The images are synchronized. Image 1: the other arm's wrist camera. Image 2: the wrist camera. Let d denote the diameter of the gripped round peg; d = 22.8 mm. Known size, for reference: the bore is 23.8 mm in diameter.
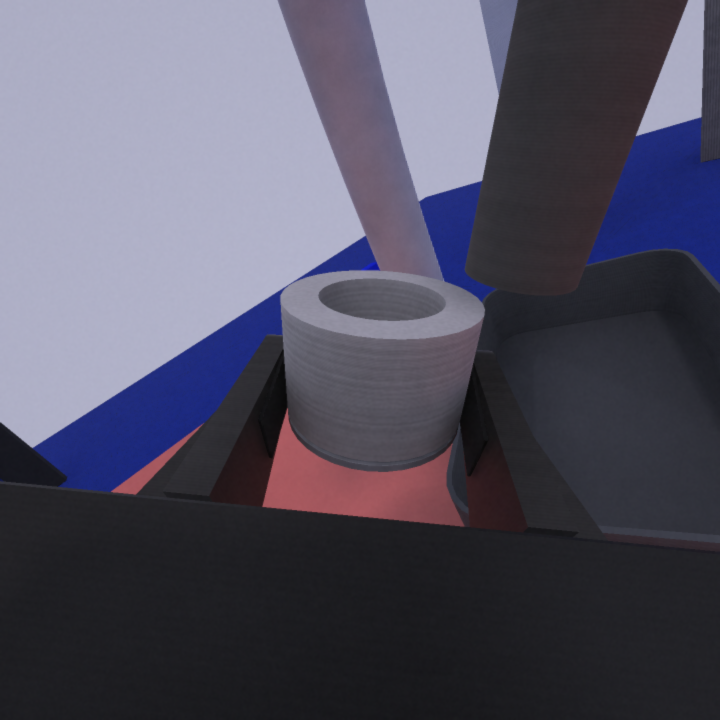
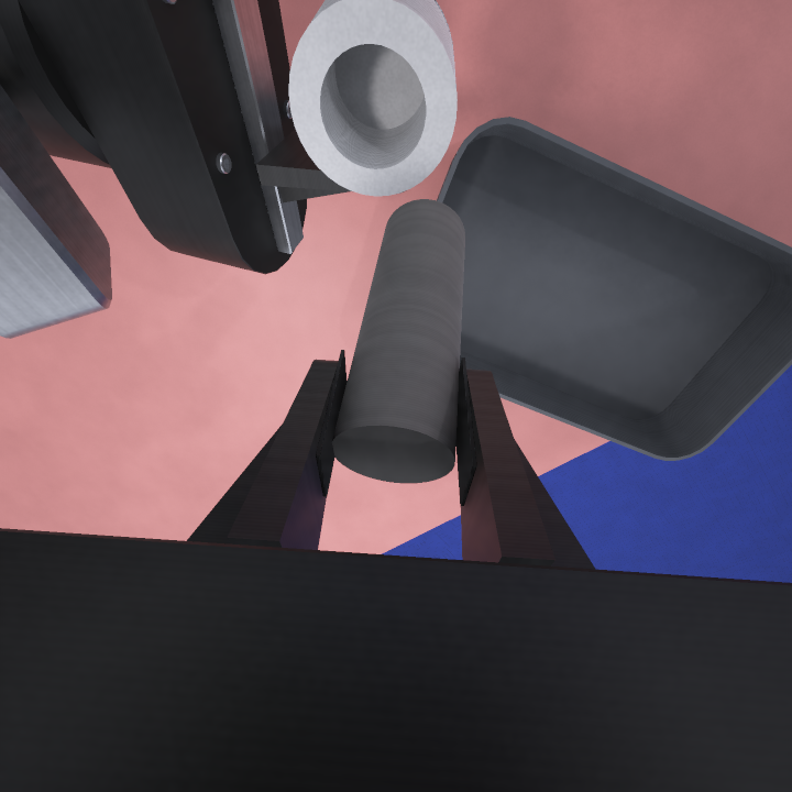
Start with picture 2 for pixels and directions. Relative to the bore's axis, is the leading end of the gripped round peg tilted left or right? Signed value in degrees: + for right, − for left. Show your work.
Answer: Leading end at (424, 239)
50 mm back along its center line: (404, 377)
If it were straight, that would be at (420, 380)
The difference has a component of 16.1 px left
At about 4.73 px/mm, that's 16.1 / 4.73 = 3.4 mm
Its tail end leans asin(3.4 / 50) = 4° that way, so its leading end points right
Answer: 4

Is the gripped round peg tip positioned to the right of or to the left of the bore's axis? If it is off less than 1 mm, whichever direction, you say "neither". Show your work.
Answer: Leading end at (424, 239), bore at (373, 113)
Gap along the axis ≈ 2.2 mm
Pushed straight in, it lands at (424, 234)
Its miss has a component of 62.4 px right
Scale that way ≈ 3.92 px/mm
Offset = 62.4 / 3.92 = 15.9 mm
Answer: Right

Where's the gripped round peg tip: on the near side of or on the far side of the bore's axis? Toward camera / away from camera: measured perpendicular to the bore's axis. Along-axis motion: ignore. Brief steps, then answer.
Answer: Picture 2: leading end at (424, 239), bore at (373, 113)
Picture 1: leading end at (518, 275), bore at (381, 296)
Let g be the gap along the axis, d the offset away from picture 2's camera, and s the offset to the right in picture 2
s ≈ 15.9 mm
In picture 2 it looks 23.3 mm out along the axis: 0.35 g + 0.92 d - 0.2 s = 23.3
In picture 1 it looks 6.5 mm out along the axis: 0.95 g - 0.02 d + 0.31 s = 6.5
Solving: g = 2.2 mm, d = 27.9 mm
Answer: Far side

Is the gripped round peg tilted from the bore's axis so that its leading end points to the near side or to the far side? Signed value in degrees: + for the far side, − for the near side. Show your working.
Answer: If it were straight, the gripped round peg would be seen about 33° from end-on
It's seen about 33° from end-on
Its tail end leans 33 - 33 = 0°
Answer: 0
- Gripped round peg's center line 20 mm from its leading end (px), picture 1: (548, 169)
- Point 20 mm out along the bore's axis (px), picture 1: (391, 176)
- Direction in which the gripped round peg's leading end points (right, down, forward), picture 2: [0.13, -0.82, 0.56]
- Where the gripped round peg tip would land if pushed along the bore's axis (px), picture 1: (516, 285)

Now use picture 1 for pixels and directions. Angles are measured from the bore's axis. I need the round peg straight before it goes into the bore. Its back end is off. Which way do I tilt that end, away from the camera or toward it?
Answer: Away from the camera.

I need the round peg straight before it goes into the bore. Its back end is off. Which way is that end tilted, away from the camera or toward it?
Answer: Toward the camera.
